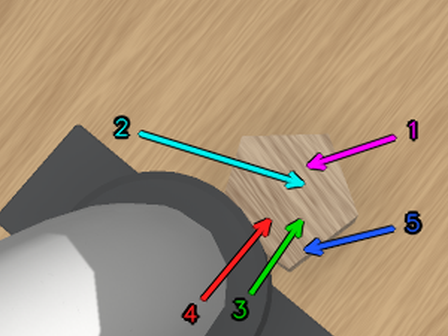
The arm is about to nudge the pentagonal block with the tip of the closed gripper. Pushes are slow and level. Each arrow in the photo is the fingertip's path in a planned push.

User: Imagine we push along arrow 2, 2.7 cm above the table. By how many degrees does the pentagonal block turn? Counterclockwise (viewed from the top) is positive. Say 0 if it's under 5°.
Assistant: -31
